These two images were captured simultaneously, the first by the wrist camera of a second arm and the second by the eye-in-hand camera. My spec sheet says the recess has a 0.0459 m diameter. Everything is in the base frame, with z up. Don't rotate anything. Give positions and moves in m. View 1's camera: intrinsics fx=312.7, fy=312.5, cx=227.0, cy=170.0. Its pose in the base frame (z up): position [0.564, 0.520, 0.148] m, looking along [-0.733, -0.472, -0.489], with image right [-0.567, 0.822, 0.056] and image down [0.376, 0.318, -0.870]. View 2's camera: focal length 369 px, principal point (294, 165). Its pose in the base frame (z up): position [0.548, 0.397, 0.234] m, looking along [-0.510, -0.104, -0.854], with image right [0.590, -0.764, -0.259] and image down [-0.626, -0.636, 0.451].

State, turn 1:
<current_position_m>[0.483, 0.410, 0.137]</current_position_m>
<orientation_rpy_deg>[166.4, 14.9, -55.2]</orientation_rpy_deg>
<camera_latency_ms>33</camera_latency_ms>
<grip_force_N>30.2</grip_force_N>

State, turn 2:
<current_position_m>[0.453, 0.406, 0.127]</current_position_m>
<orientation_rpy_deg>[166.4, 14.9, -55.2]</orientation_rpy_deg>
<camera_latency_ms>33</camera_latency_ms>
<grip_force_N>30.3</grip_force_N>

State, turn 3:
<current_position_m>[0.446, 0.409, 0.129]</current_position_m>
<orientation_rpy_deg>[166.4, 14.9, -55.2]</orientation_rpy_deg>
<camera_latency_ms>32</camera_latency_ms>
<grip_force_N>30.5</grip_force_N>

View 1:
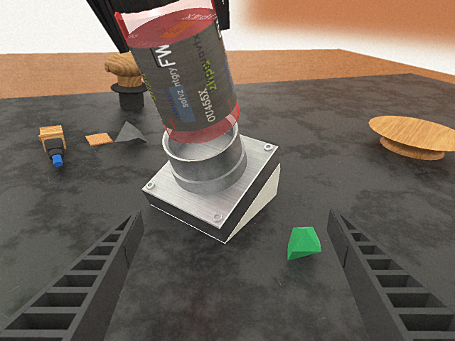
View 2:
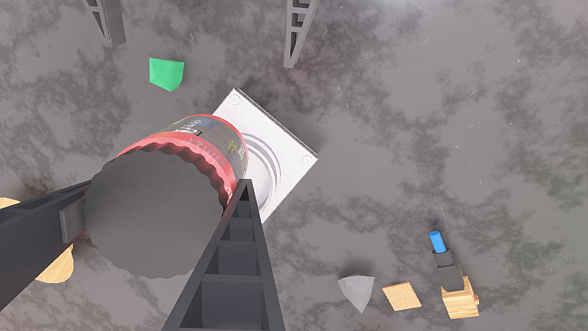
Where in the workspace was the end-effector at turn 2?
[0.453, 0.406, 0.127]
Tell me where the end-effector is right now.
[0.446, 0.409, 0.129]
